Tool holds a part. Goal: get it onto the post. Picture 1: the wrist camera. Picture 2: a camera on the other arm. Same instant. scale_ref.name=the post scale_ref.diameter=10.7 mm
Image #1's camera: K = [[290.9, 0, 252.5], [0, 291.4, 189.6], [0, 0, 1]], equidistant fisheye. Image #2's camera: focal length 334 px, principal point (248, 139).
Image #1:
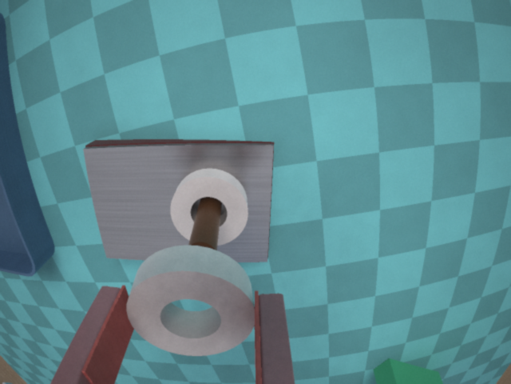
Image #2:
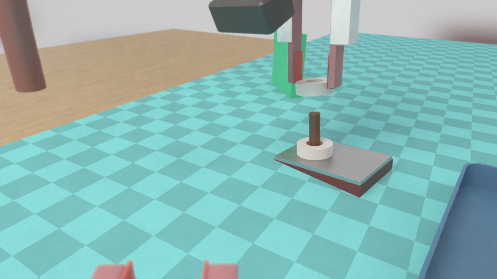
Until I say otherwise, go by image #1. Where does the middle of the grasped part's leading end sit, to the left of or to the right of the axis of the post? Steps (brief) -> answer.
Leading end at (192, 292), post at (201, 254)
Gap along the axis ≈ 20.3 mm
Pushed straight on, it lands at (199, 253)
Its miss has a component of 2.1 px to the left
Scale that way ≈ 2.82 px/mm
Offset = 2.1 / 2.82 = 0.7 mm
Answer: left
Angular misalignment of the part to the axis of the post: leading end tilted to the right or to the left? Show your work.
Leading end at (192, 292)
10 mm back along its center line: (190, 317)
If it were straight, that would be at (188, 317)
The difference has a component of 2.1 px to the right
At about 3.69 px/mm, that's 2.1 / 3.69 = 0.6 mm
Its back end leans asin(0.6 / 10) = 3° that way, so its leading end points to the left
Answer: left
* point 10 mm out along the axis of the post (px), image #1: (198, 272)
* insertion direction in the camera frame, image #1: [-0.05, -0.40, 0.92]
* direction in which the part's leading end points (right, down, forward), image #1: [-0.11, -0.40, 0.91]
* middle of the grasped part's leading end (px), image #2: (314, 92)
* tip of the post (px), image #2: (314, 113)
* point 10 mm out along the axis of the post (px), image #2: (314, 103)
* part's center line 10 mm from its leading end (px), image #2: (314, 81)
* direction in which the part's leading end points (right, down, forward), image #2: [0.11, 0.94, 0.31]
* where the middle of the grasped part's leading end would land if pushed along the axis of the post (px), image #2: (314, 113)
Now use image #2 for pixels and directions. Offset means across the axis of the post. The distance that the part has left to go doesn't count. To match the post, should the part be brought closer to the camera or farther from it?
Farther
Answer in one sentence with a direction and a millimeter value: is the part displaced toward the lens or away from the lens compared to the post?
It is displaced 0.7 mm toward the lens.
